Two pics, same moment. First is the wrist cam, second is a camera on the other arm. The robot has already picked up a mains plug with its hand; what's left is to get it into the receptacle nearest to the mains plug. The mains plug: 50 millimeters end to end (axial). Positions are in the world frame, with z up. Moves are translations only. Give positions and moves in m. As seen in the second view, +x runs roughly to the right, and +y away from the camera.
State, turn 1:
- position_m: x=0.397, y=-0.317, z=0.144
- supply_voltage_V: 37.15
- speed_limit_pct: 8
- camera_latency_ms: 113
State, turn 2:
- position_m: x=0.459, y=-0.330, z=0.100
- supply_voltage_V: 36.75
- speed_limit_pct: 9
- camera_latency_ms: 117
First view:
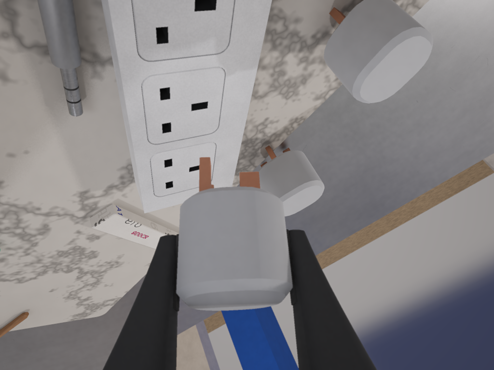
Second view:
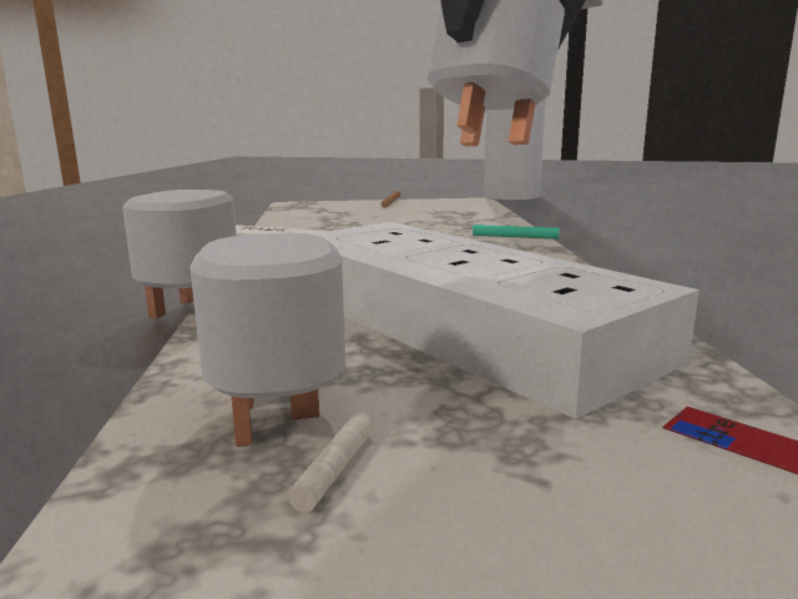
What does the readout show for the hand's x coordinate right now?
0.459 m

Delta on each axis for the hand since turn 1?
x=0.062, y=-0.013, z=-0.044

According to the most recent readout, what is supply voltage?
36.75 V

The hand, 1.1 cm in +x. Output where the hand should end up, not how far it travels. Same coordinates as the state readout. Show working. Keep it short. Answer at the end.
Now at x=0.459, y=-0.330, z=0.100
Move by x=0.011, y=0.000, z=0.000
x: 0.459 + 0.011 = 0.470
y: -0.330 + 0.000 = -0.330
z: 0.100 + 0.000 = 0.100
Final answer: x=0.470, y=-0.330, z=0.100
